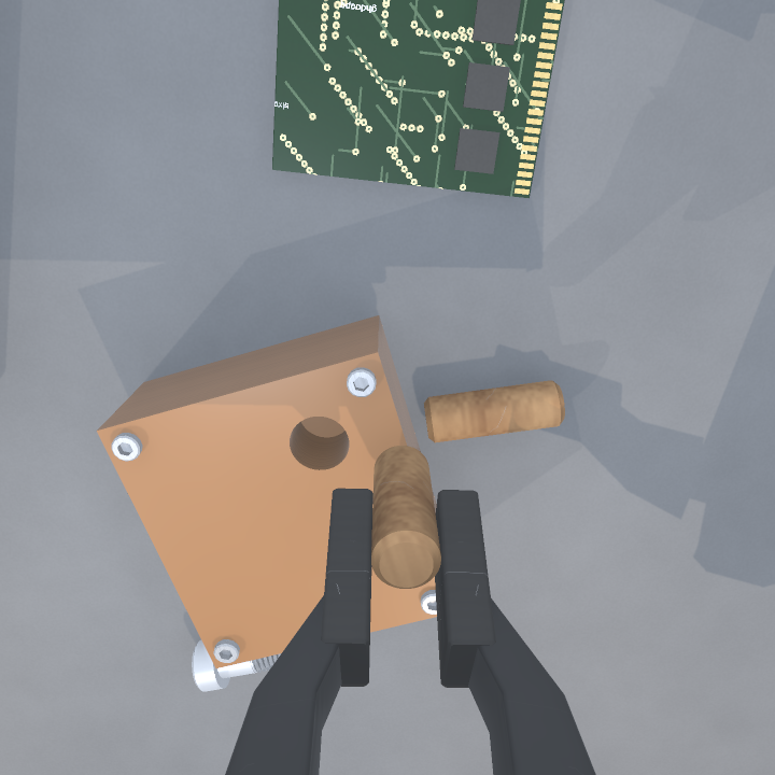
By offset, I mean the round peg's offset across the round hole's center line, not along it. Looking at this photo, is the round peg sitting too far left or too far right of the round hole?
It's sitting too far right.
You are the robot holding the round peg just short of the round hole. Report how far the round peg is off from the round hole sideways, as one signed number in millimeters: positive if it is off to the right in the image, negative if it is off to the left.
+19 mm
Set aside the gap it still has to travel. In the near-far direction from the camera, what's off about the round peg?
It's too far from the camera.
